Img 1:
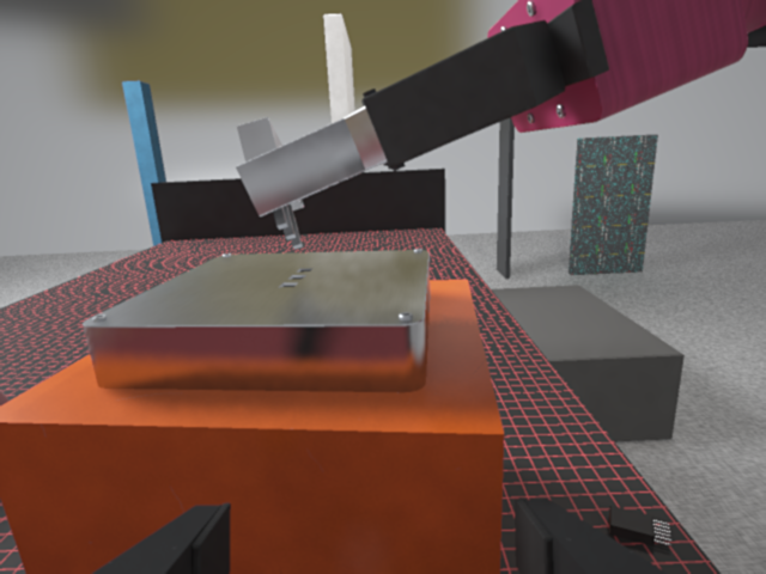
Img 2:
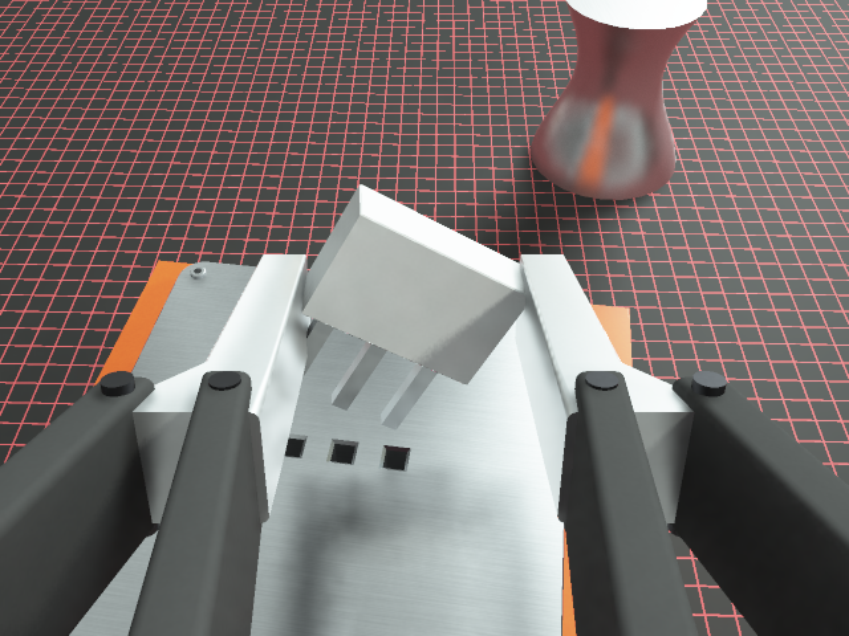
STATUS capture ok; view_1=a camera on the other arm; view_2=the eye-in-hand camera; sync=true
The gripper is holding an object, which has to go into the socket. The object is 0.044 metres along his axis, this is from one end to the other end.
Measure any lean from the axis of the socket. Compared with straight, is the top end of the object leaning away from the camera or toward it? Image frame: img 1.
Away
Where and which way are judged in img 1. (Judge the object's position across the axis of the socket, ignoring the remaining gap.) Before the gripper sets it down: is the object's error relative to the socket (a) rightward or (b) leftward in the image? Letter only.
b
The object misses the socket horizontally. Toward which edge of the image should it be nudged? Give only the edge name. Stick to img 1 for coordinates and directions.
right
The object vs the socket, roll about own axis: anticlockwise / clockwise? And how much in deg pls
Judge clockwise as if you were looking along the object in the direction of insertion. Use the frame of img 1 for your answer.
8° anticlockwise
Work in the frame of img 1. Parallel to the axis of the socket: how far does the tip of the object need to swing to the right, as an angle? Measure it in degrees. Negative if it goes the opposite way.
-8
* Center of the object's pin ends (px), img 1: [290, 237]
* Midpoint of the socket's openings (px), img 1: [297, 277]
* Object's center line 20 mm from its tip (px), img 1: [279, 194]
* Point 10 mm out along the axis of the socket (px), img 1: [294, 253]
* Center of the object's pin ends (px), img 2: [339, 402]
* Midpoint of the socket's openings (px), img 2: [342, 451]
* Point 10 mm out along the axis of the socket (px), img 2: [339, 425]
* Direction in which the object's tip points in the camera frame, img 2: [-0.50, 0.74, 0.45]
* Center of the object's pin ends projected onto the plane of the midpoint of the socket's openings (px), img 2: [343, 447]
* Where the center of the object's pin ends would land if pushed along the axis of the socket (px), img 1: [294, 277]
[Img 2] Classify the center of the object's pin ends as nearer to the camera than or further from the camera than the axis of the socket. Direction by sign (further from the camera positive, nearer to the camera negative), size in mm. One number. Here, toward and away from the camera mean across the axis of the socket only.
+1.0
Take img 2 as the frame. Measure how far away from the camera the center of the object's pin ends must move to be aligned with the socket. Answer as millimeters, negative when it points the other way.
-1.0
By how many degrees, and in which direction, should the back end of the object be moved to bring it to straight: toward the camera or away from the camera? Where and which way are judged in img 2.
11°, toward the camera
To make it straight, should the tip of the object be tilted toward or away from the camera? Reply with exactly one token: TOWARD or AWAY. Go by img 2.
AWAY
